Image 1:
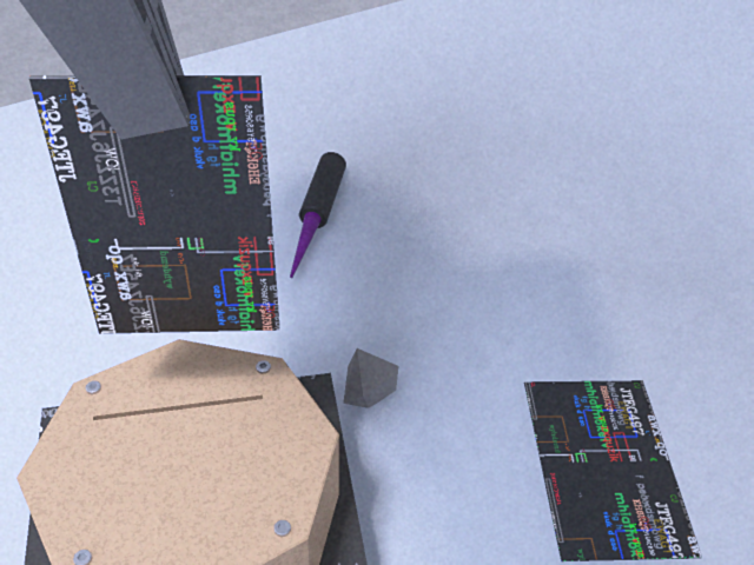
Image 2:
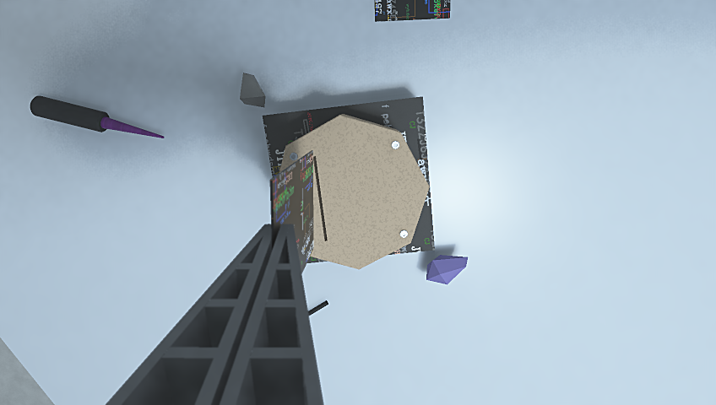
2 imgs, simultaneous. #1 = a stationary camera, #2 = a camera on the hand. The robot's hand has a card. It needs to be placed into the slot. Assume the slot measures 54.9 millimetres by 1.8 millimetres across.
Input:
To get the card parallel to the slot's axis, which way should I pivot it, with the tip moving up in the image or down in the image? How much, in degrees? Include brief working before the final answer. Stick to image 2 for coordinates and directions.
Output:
Tip at (312, 200)
50 mm back along its center line: (294, 227)
If it were straight, that would be at (298, 226)
The difference has a component of 0.8 px down in the image
At about 2.28 px/mm, that's 0.8 / 2.28 = 0.4 mm
Its back end leans asin(0.4 / 50) = 0° that way
Answer: 0°
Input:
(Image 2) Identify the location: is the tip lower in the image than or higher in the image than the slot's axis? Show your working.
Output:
Tip at (312, 200), slot at (320, 199)
Gap along the axis ≈ 36.4 mm
Pushed straight in, it lands at (319, 187)
Its miss has a component of 12.1 px up in the image
Scale that way ≈ 1.56 px/mm
Offset = 12.1 / 1.56 = 7.8 mm
Answer: higher
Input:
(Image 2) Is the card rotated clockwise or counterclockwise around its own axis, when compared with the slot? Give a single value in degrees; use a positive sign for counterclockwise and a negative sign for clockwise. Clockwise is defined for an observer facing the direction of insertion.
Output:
-8
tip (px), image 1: (190, 331)
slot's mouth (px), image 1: (179, 407)
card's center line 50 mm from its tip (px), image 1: (167, 198)
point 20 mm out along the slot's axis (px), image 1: (171, 368)
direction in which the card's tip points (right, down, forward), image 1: [-0.03, 0.75, 0.67]
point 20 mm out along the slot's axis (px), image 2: (316, 207)
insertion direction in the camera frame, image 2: [0.01, -0.23, 0.97]
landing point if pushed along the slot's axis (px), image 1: (203, 405)
